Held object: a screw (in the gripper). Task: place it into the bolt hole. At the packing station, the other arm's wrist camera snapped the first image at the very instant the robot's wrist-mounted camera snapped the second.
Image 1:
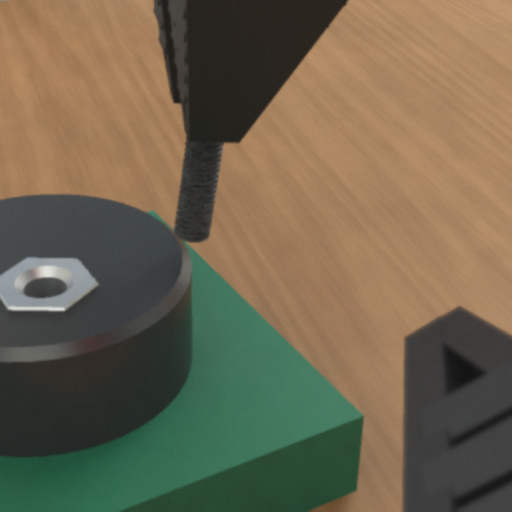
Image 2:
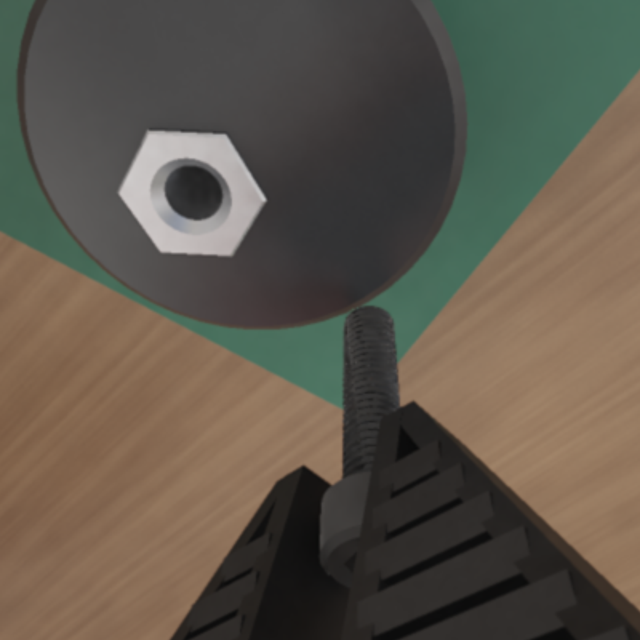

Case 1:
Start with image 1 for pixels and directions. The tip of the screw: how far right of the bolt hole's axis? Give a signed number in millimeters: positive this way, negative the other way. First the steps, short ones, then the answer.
Leading end at (191, 233), bolt hole at (44, 281)
Gap along the axis ≈ 3.5 mm
Pushed straight in, it lands at (191, 247)
Its miss has a component of 148.5 px right
Scale that way ≈ 4.79 px/mm
Offset = 148.5 / 4.79 = 31.0 mm
Answer: 31.0
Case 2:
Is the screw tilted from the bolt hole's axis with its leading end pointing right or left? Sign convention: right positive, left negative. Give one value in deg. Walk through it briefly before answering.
Leading end at (191, 233)
20 mm back along its center line: (203, 151)
If it were straight, that would be at (191, 149)
The difference has a component of 12.0 px right
At about 4.86 px/mm, that's 12.0 / 4.86 = 2.5 mm
Its rear end leans asin(2.5 / 20) = 7° that way, so its leading end points left
Answer: -7
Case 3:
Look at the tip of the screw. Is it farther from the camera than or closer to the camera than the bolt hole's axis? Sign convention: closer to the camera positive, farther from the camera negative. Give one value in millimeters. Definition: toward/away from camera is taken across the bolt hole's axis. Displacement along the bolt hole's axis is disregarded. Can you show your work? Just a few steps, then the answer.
Image 1: leading end at (191, 233), bolt hole at (44, 281)
Image 2: leading end at (368, 324), bolt hole at (190, 197)
Let g be the gap along the axis, d the offset away from image 1's camera, and s the offset to the right in image 1
s ≈ 31.0 mm
In image 1 it looks 7.2 mm out along the axis: 0.84 g + 0.53 d - 0.05 s = 7.2
In image 2 it looks 1.4 mm out along the axis: 0.44 g - 0.85 d + 0.29 s = 1.4
Solving: g = 3.6 mm, d = 10.8 mm
Answer: -10.8
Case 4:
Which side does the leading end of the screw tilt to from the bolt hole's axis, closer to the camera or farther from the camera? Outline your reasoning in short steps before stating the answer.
Leading end at (191, 233)
20 mm back along its center line: (203, 151)
If it were straight, that would be at (191, 149)
The difference has a component of 1.8 px closer to the camera
At about 2.13 px/mm, that's 1.8 / 2.13 = 0.8 mm
Its rear end leans asin(0.8 / 20) = 2° that way, so its leading end points farther from the camera
Answer: Farther
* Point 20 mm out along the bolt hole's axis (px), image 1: (36, 195)
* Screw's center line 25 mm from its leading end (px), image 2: (373, 449)
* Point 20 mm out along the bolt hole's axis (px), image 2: (151, 257)
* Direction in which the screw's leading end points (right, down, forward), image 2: [0.00, -0.59, 0.81]
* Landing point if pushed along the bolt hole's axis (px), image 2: (369, 312)
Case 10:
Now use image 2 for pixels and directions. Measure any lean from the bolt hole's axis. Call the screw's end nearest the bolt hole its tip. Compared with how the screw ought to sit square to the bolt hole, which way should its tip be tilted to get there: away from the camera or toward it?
Away from the camera
